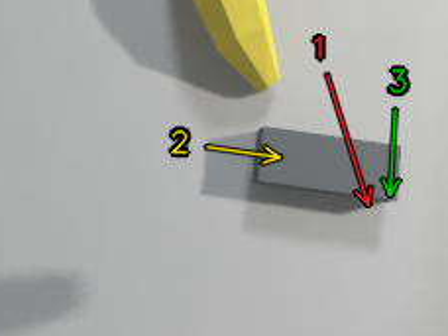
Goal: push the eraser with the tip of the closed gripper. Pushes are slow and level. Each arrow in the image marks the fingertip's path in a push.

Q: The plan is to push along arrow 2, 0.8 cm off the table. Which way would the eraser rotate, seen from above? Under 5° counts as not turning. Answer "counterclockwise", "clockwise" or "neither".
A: neither
